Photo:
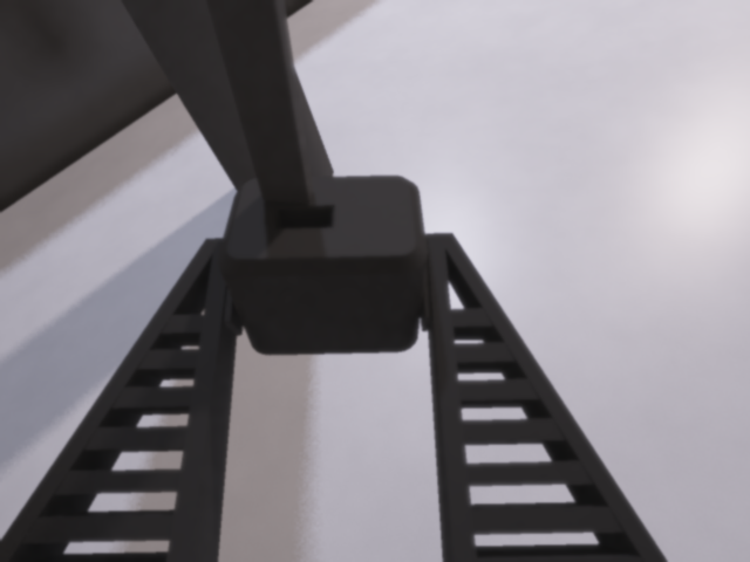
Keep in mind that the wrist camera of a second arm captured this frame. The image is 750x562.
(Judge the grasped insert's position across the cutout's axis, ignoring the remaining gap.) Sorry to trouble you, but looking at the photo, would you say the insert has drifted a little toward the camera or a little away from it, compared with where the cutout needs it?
away

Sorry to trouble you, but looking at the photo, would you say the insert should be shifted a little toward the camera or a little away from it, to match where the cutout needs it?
toward

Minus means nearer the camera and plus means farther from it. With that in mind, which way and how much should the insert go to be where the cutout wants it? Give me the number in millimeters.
-5.5 mm

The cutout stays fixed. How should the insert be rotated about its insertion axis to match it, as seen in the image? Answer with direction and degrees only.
counterclockwise 7 degrees

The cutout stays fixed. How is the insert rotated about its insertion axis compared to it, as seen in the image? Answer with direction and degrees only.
clockwise 7 degrees

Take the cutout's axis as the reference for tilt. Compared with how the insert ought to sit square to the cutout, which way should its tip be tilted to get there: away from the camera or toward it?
Toward it

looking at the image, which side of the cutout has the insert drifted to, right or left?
left

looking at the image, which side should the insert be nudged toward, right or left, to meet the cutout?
right
